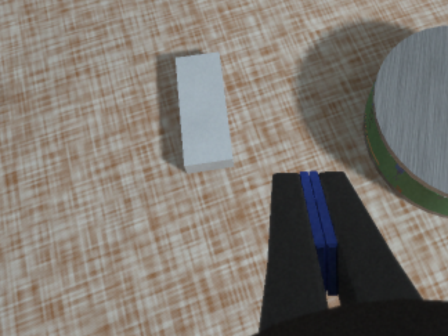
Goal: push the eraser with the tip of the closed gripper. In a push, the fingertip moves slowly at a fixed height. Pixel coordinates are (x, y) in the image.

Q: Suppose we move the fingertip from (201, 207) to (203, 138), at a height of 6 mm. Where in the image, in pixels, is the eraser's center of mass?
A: (203, 110)

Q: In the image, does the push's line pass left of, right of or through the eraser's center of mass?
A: Through it

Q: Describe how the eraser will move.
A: It slides along with almost no turn.
